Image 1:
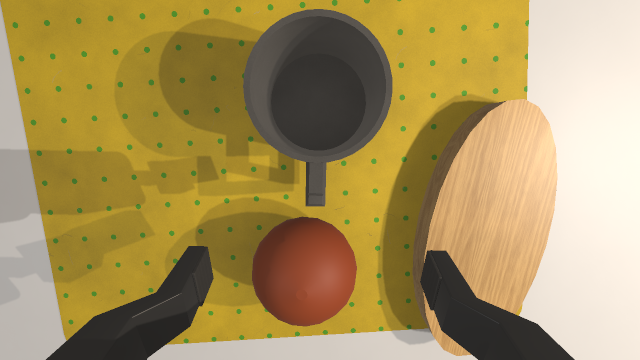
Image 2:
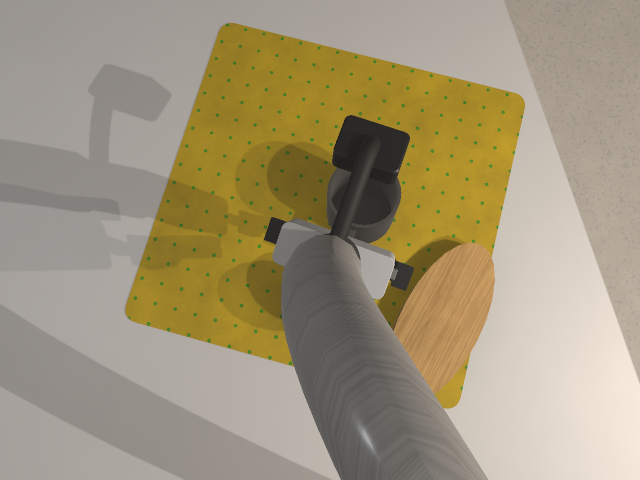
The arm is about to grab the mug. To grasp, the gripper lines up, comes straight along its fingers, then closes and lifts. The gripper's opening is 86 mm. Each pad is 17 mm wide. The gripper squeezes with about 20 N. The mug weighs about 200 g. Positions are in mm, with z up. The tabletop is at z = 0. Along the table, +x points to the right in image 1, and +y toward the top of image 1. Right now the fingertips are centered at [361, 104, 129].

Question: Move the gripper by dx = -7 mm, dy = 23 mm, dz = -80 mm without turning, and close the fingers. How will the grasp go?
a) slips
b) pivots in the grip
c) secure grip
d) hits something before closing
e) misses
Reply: c
